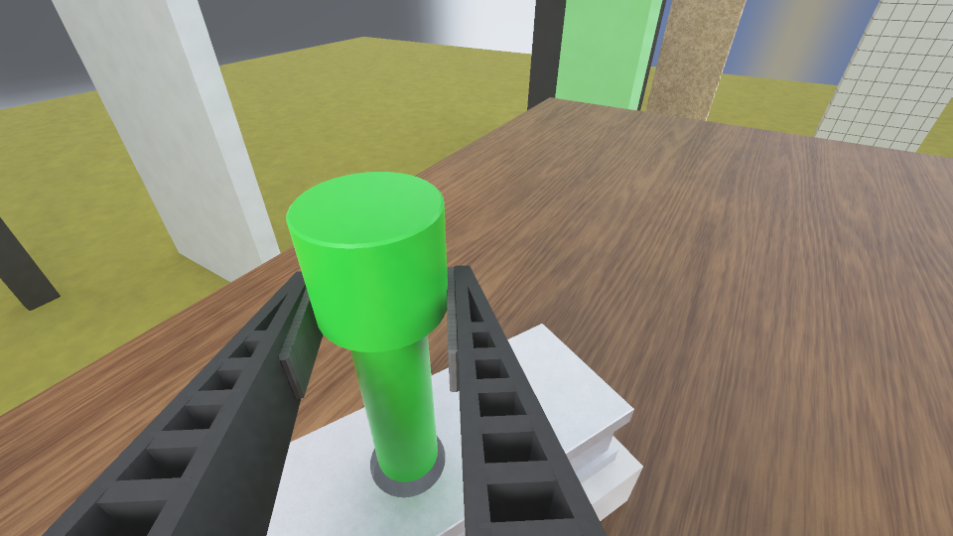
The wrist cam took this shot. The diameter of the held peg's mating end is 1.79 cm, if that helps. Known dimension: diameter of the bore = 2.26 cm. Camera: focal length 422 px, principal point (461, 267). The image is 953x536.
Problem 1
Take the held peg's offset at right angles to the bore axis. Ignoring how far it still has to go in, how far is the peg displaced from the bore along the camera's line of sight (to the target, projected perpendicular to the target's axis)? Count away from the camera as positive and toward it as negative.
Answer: +0.9 mm
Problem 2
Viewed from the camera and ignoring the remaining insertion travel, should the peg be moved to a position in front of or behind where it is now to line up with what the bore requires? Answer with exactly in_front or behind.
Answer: in_front
